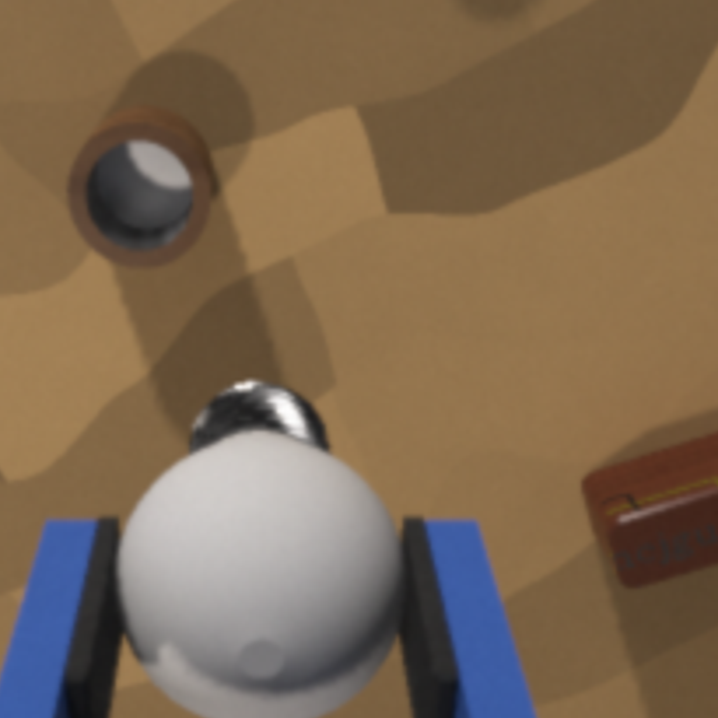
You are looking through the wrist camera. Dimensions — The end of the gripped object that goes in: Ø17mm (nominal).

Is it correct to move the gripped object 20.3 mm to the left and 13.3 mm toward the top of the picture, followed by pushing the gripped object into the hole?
Yes. It's already straight, so go ahead.

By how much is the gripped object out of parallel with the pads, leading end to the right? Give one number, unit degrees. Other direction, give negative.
-0.3

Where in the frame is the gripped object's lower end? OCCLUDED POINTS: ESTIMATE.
(258, 445)

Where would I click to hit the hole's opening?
(139, 197)

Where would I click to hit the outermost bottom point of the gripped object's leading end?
(258, 503)

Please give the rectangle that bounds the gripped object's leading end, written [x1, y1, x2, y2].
[195, 384, 322, 502]

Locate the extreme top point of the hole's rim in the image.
(137, 141)

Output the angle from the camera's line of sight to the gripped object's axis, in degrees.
22.1°

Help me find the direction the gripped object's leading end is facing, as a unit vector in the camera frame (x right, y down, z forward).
[0.02, -0.46, 0.89]

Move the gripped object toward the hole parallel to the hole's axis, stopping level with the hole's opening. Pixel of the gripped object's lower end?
(256, 274)

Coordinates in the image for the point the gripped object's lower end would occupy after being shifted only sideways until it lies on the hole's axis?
(84, 337)
